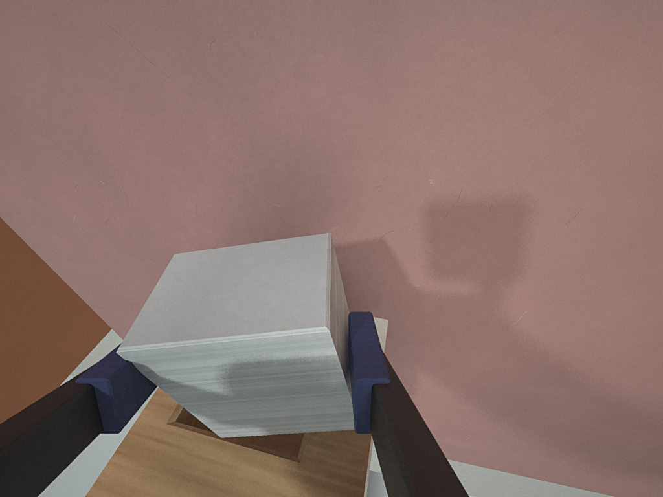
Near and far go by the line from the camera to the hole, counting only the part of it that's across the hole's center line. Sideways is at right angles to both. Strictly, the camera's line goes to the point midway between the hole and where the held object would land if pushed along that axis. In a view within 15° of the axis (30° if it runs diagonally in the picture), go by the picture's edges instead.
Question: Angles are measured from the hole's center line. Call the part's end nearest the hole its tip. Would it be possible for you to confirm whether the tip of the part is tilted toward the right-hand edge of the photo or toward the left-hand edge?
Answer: It is tilted toward the right-hand edge.
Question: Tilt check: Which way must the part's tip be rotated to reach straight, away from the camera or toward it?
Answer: The tip must be rotated 5° away from the camera.
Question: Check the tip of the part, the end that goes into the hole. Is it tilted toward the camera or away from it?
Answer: Toward the camera
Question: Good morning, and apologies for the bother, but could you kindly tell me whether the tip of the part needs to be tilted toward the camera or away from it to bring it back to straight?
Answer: Away
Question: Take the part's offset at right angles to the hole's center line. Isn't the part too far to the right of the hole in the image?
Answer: Yes
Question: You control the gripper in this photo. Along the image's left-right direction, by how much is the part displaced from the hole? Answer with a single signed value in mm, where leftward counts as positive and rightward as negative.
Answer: -17 mm
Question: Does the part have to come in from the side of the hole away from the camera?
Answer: No
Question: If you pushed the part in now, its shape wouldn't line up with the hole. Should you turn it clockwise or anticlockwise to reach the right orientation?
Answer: Turn it clockwise.
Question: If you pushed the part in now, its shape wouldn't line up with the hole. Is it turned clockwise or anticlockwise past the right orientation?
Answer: It's turned anticlockwise past it.
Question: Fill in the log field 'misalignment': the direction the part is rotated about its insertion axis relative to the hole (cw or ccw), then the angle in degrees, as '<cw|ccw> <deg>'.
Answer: ccw 13
